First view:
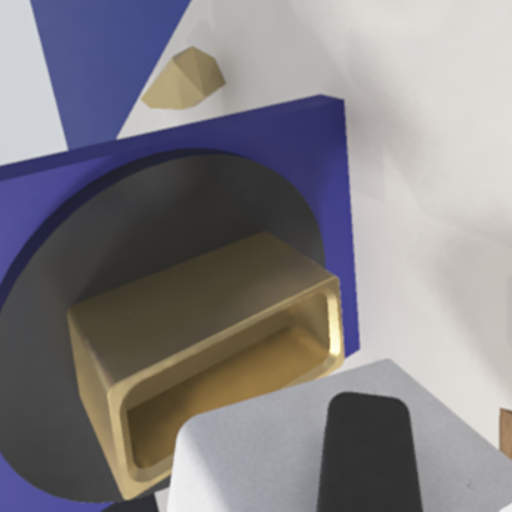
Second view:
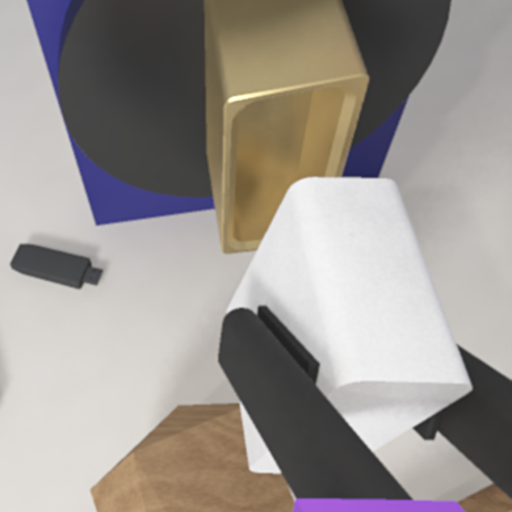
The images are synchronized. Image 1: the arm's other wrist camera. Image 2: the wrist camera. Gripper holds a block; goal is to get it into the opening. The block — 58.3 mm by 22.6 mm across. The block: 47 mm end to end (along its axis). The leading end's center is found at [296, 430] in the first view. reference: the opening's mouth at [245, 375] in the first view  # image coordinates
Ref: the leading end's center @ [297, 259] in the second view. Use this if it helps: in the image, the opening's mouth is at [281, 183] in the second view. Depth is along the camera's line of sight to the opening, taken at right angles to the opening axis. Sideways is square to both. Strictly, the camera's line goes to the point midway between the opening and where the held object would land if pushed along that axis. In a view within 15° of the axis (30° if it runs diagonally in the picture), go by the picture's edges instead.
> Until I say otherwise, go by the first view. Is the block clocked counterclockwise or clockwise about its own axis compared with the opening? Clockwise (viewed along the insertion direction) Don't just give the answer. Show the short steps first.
Across its leading end, its midline runs from [171, 474] to [390, 396]
Matched to the opening, that would run from [171, 506] to [391, 371]
So it's rolled about 14° clockwise
=> Clockwise
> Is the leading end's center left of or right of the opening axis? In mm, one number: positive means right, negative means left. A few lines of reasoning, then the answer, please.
Leading end at [296, 430], opening at [245, 375]
Gap along the axis ≈ 24.7 mm
Pushed straight in, it lands at [246, 374]
Its miss has a component of 1.4 px right
Scale that way ≈ 4.25 px/mm
Offset = 1.4 / 4.25 = 0.3 mm
=> 0.3
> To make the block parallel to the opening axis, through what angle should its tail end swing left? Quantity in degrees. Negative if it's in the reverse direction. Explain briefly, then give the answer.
Leading end at [296, 430]
10 mm back along its center line: [318, 459]
If it were straight, that would be at [321, 457]
The difference has a component of 2.7 px left
At about 5.28 px/mm, that's 2.7 / 5.28 = 0.5 mm
Its tail end leans asin(0.5 / 10) = 3° that way, so its leading end points right
=> -3
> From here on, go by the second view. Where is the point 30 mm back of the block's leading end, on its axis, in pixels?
[322, 366]
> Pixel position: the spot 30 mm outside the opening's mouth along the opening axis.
[302, 276]
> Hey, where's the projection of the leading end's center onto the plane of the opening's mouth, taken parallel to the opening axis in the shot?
[281, 184]
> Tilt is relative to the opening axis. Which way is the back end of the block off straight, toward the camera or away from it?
Toward the camera, by 3°.
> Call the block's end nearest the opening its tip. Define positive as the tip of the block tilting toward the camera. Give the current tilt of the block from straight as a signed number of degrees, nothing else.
-3
